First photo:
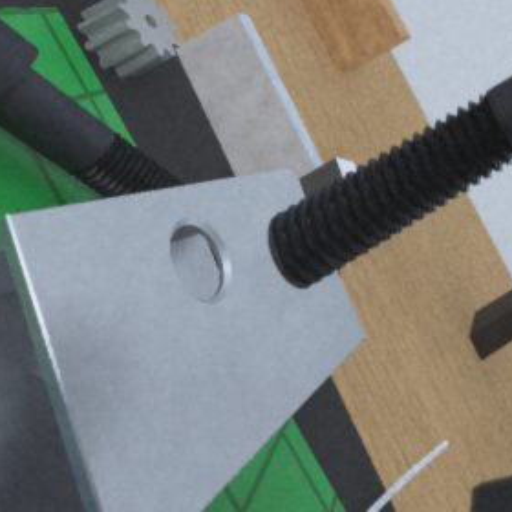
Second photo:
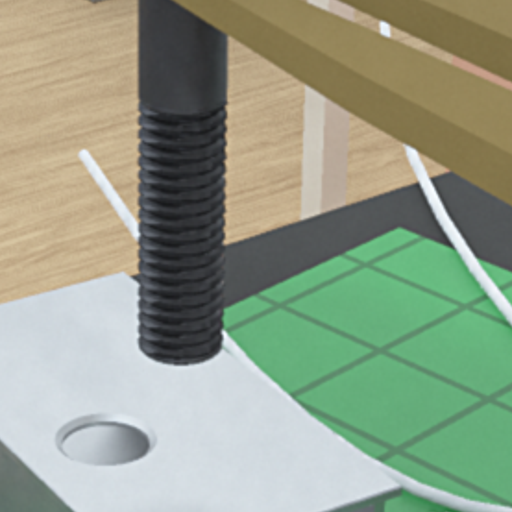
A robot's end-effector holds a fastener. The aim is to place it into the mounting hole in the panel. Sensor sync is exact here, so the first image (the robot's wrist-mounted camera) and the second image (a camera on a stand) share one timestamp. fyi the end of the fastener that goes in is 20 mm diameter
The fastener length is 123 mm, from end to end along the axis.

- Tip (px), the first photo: (290, 252)
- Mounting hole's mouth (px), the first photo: (202, 258)
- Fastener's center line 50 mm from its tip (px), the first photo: (467, 146)
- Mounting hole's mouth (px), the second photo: (105, 439)
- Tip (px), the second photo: (180, 346)
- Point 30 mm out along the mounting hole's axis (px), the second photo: (104, 326)
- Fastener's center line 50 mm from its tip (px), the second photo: (182, 144)
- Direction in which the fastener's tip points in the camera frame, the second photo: [0.01, 0.89, 0.45]
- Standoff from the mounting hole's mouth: 28.7 mm
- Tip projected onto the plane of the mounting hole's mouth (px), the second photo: (179, 455)
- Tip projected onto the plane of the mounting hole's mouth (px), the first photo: (183, 315)
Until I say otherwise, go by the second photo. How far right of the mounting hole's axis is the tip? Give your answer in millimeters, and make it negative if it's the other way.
17.3
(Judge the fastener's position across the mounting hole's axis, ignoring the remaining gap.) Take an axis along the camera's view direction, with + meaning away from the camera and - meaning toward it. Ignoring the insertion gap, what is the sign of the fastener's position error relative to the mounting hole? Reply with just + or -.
-
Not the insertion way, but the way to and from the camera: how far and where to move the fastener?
7.2 mm farther from the camera
